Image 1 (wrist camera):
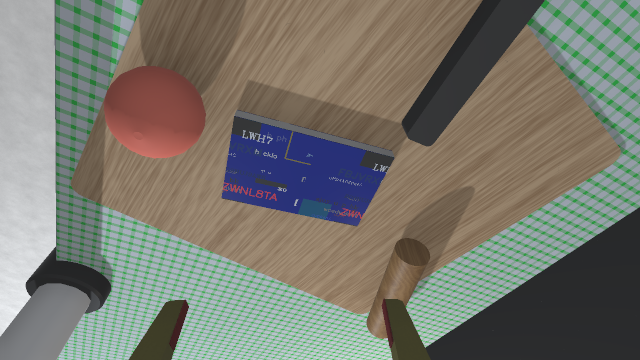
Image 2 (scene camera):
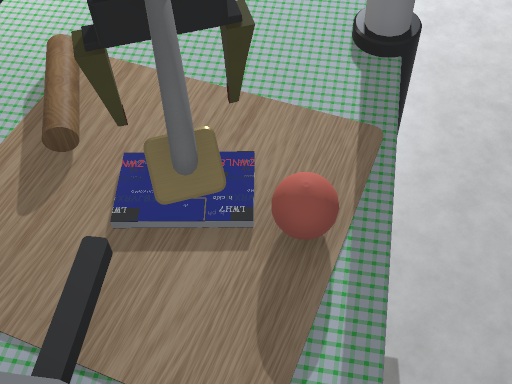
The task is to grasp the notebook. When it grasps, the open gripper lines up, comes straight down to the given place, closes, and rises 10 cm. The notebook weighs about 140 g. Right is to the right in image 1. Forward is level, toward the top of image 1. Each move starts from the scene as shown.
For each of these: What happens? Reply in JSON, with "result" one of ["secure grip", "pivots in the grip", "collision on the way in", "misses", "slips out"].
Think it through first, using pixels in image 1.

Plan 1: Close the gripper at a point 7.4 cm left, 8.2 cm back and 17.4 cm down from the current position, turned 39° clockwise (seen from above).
Open fingertips: (193, 169) and (263, 208)
Their height above the table: 0.5 cm
Way in: clear.
The fingers overlap it by 0.7 cm from their tips.
They meet a corner or a slope.
That's too steep for friction to hold.
Answer: {"result": "slips out"}

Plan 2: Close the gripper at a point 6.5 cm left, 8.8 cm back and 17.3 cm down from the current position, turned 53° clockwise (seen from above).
Open fingertips: (209, 169) and (265, 218)
Their height above the table: 0.7 cm
Way in: clear.
The fingers overlap it by 0.6 cm from their tips.
They meet a corner or a slope.
That's too steep for friction to hold.
Answer: {"result": "slips out"}
